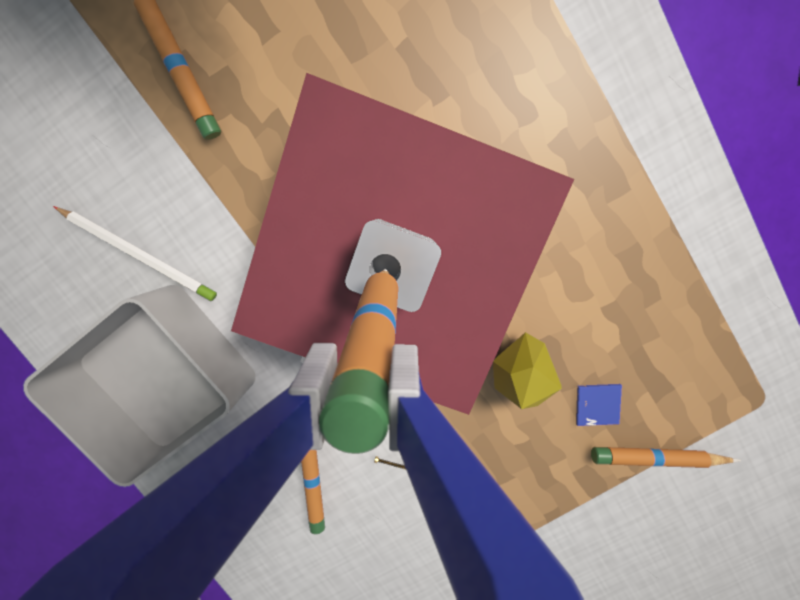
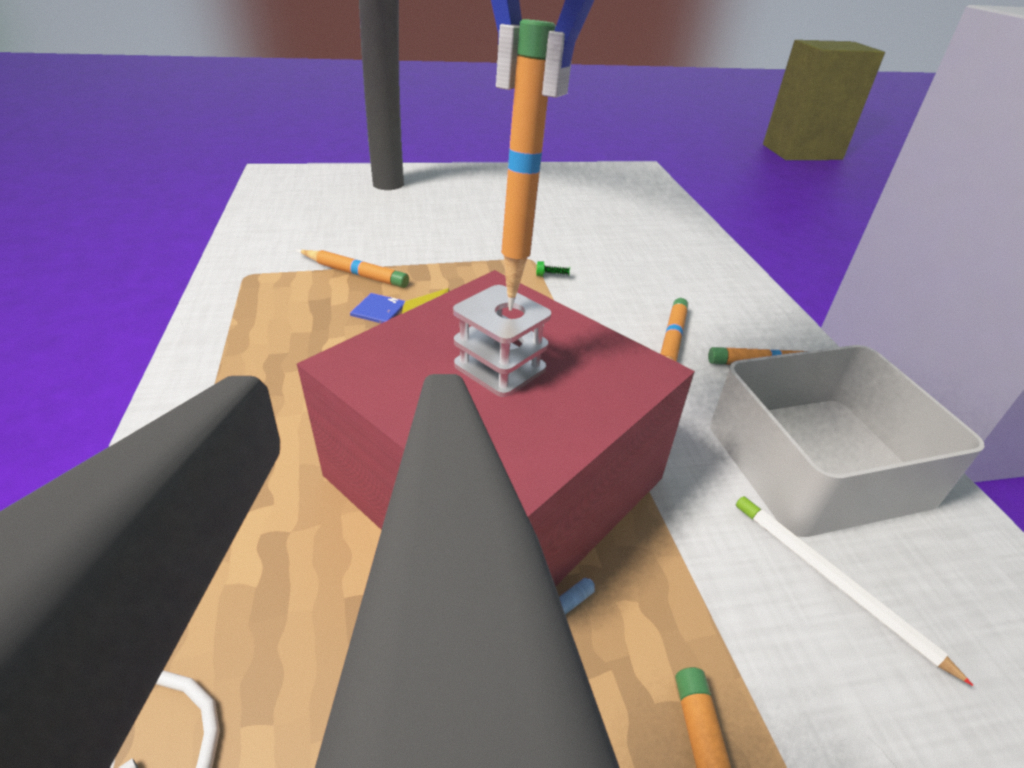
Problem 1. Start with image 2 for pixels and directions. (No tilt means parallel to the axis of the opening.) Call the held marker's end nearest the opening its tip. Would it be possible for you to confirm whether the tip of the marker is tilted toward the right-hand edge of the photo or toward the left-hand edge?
It is tilted toward the left-hand edge.
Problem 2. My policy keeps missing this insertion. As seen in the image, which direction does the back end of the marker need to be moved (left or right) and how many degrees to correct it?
Left, 2 degrees
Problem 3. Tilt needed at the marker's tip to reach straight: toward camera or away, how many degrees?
Away, 6°
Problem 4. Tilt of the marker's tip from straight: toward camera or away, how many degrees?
Toward, 6°
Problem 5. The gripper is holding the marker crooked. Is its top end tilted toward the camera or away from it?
away
